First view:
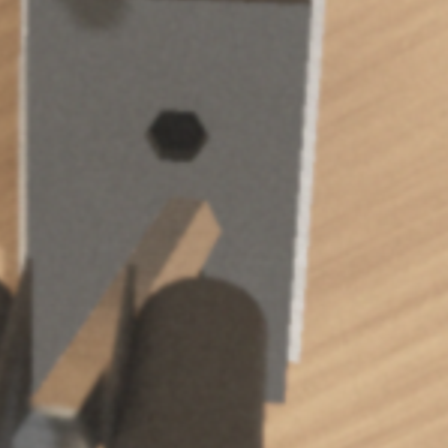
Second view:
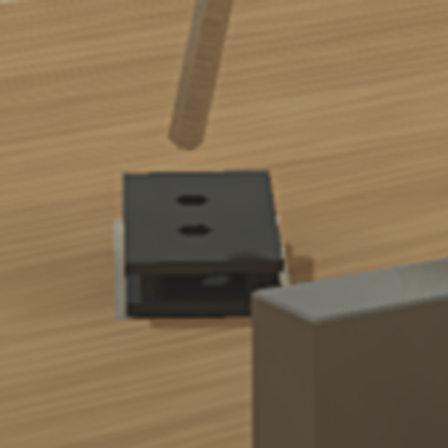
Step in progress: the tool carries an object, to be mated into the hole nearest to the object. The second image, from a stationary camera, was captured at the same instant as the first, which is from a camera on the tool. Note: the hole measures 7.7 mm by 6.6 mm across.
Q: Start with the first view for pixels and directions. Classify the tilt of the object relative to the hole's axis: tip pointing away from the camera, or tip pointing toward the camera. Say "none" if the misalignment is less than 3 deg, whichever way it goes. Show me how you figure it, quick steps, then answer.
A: Tip at (187, 225)
30 mm back along its center line: (115, 342)
If it were straight, that would be at (174, 407)
The difference has a component of 53.5 px toward the camera
At about 9.55 px/mm, that's 53.5 / 9.55 = 5.6 mm
Its back end leans asin(5.6 / 30) = 11° that way, so its tip points away from the camera
Answer: away
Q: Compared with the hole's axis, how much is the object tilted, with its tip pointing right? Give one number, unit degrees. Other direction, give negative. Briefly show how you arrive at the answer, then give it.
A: Tip at (187, 225)
30 mm back along its center line: (115, 342)
If it were straight, that would be at (174, 407)
The difference has a component of 64.3 px left
At about 11.39 px/mm, that's 64.3 / 11.39 = 5.6 mm
Its back end leans asin(5.6 / 30) = 11° that way, so its tip points right
Answer: 11
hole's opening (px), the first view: (176, 136)
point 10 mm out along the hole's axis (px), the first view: (173, 180)
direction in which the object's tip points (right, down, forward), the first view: [0.16, -0.14, 0.98]
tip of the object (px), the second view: (184, 142)
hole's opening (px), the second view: (194, 230)
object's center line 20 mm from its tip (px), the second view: (202, 56)
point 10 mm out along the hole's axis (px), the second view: (194, 184)
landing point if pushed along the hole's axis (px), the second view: (185, 230)
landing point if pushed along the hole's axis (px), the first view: (193, 137)
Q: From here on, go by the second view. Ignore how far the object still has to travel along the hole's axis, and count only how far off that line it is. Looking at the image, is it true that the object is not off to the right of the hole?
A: Yes
